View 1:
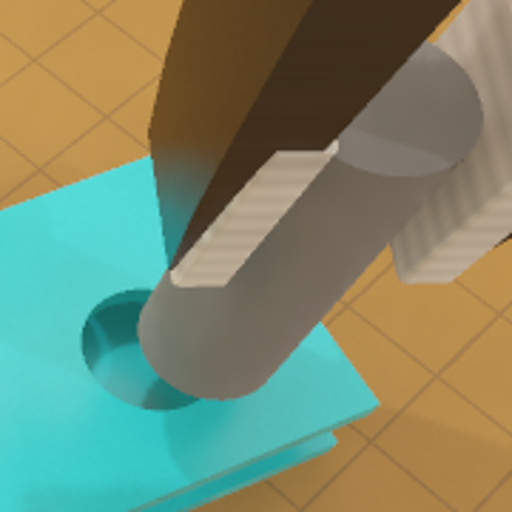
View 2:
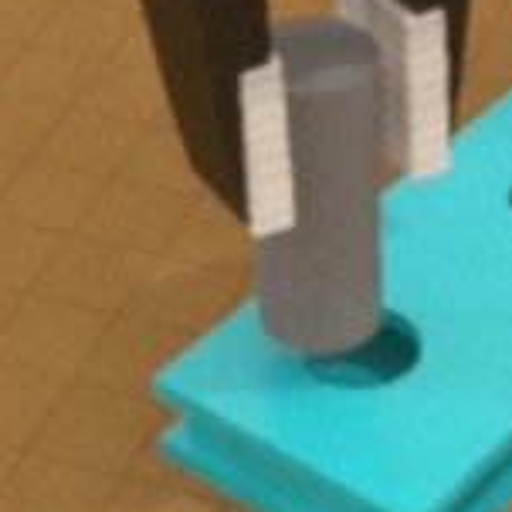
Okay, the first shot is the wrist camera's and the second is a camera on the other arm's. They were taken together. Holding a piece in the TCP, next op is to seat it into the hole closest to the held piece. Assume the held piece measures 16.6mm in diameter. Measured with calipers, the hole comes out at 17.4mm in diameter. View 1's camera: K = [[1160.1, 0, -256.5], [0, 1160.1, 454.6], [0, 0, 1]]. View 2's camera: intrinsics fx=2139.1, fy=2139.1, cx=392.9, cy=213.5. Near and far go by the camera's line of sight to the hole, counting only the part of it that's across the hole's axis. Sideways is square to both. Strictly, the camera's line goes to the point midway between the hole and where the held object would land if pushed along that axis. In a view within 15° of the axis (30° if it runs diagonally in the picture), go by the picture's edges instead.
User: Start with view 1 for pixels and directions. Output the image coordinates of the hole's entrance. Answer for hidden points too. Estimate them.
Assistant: [151, 348]

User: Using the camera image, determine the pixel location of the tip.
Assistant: [208, 338]

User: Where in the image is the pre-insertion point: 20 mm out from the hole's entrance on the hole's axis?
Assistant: [209, 257]

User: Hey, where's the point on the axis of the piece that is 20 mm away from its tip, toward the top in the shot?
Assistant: [278, 241]

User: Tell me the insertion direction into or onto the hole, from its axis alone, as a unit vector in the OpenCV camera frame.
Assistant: [0.00, 0.41, 0.91]

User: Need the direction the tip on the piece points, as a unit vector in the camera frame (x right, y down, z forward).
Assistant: [0.00, 0.40, 0.91]

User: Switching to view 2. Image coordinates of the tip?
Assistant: [320, 312]

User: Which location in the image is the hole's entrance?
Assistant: [358, 345]

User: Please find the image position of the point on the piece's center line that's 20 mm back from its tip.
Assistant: [316, 193]

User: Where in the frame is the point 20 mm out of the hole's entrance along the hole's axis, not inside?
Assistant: [356, 231]

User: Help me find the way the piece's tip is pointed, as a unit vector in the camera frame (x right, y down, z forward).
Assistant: [0.00, 0.78, 0.62]

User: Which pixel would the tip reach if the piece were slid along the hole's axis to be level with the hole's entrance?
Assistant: [321, 347]

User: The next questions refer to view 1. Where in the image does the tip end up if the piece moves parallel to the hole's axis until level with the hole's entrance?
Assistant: [190, 363]

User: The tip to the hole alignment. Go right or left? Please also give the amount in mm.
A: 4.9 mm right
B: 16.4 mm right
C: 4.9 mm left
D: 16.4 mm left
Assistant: C

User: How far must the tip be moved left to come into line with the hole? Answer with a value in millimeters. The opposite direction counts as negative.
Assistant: 4.9

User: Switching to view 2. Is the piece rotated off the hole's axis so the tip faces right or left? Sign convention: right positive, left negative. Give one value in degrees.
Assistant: 0

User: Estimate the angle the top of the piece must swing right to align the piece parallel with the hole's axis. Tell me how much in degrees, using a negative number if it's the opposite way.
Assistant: 0
